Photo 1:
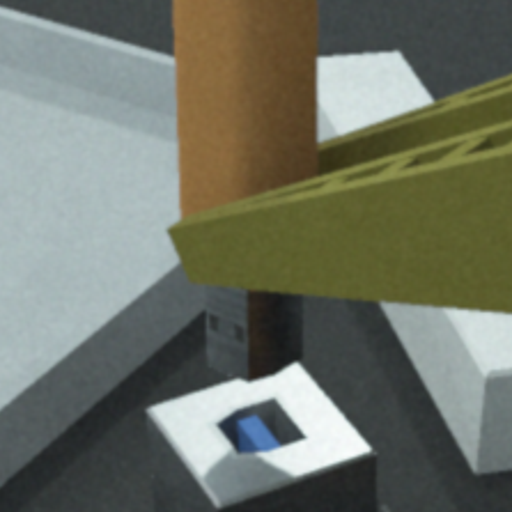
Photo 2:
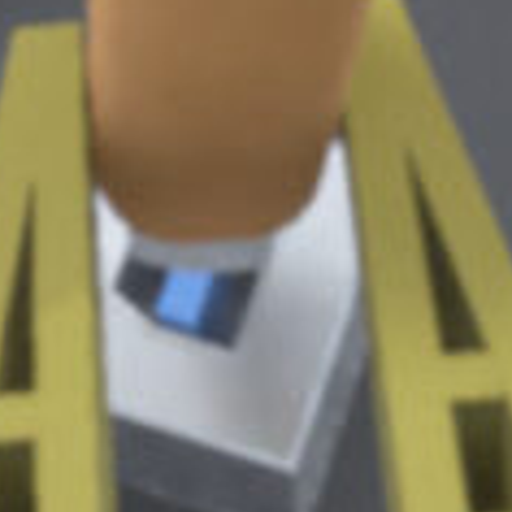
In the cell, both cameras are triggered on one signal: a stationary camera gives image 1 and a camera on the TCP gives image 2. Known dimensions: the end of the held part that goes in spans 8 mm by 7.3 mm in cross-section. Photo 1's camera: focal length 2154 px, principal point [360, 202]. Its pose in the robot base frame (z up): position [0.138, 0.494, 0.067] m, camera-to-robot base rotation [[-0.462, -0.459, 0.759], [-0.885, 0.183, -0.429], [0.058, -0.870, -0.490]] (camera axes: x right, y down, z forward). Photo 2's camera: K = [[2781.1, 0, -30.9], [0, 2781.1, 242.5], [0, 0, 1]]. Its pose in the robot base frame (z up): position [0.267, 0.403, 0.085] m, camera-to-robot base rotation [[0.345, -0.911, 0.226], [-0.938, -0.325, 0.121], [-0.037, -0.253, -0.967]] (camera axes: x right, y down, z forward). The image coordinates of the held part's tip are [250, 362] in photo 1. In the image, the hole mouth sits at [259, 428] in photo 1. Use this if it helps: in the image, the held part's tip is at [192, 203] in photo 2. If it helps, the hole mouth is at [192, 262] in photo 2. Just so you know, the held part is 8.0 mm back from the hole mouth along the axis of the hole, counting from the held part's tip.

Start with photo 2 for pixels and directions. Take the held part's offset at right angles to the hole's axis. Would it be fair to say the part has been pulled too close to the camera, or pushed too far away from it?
pushed
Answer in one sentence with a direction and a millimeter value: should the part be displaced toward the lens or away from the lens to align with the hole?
It should be displaced 1.0 mm toward the lens.
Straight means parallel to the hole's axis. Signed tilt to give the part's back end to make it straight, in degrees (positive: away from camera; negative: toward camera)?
-2°
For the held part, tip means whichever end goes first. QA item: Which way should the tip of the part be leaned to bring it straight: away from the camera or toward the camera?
The tip should be leaned 2° away from the camera.
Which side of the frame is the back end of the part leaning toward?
Right
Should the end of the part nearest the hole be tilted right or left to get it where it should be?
right
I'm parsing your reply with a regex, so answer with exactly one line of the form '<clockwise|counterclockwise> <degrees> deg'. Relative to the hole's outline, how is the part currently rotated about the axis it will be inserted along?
counterclockwise 24 deg
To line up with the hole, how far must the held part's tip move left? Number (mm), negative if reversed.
0.5
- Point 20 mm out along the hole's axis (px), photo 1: [250, 271]
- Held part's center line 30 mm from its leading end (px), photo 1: [246, 98]
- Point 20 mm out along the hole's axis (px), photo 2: [175, 151]
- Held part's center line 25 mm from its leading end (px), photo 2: [219, 13]
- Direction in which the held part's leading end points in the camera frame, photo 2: [0.03, 0.32, 0.95]
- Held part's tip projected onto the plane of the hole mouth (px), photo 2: [198, 245]
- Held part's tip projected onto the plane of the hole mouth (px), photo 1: [254, 423]
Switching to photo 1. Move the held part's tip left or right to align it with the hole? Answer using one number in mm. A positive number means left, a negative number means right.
-0.5
